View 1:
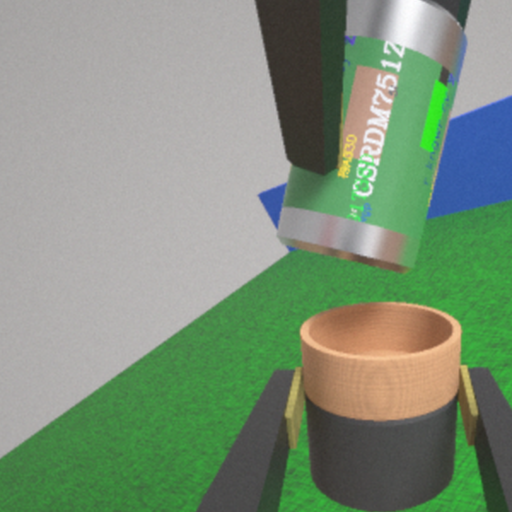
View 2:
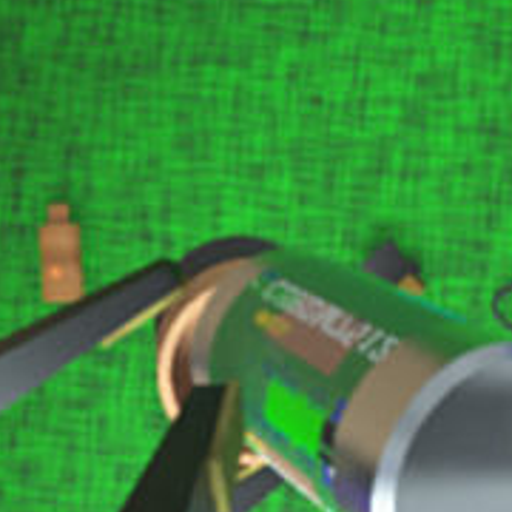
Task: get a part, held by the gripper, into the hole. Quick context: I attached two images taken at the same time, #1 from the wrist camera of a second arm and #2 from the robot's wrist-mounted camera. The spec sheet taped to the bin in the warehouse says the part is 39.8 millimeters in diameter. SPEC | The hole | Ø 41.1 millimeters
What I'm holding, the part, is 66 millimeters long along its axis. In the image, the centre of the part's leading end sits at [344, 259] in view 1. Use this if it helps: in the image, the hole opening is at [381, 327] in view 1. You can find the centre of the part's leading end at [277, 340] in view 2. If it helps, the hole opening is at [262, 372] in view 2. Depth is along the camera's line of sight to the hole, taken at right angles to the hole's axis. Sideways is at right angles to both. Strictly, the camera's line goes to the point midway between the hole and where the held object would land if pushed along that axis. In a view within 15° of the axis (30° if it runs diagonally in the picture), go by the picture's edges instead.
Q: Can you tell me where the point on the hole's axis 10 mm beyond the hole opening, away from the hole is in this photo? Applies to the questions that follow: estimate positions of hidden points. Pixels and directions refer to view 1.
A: [380, 293]
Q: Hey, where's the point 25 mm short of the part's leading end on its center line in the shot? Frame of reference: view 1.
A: [364, 171]
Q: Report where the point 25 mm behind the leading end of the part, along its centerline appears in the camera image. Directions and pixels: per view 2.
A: [343, 381]
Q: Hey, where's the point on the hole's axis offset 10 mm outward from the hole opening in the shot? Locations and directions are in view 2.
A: [269, 387]
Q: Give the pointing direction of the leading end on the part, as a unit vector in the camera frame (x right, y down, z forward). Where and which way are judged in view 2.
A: [-0.59, -0.30, 0.75]
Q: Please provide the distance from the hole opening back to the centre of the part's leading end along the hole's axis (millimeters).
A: 17.7
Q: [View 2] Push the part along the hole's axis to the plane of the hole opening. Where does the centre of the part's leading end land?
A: [265, 316]
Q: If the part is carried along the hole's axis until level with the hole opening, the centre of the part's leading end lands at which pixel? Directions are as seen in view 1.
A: [346, 317]
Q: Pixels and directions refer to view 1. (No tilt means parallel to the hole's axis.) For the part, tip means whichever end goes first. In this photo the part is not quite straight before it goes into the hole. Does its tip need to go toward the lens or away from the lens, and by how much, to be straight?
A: Away from the lens, 15°
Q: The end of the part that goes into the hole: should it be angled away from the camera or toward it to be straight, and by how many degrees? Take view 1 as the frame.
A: Away from the camera, 15°
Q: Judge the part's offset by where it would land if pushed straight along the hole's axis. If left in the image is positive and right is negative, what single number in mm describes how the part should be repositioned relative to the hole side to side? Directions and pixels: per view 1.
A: -9.9 mm
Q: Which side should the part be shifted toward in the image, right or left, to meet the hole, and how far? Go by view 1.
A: Right, 9.9 mm
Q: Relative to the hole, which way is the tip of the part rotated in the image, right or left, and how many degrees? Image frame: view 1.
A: Left, 14 degrees
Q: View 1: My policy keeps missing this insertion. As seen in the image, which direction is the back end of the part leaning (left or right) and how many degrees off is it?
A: Right, 14 degrees
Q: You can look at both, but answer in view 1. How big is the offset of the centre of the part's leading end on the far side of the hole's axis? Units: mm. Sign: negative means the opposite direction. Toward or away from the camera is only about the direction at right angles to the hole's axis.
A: 8.4
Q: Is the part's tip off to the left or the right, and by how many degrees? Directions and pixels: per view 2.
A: The left, 17°
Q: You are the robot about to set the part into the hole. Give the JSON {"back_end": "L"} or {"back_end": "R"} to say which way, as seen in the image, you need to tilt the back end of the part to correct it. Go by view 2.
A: {"back_end": "L"}
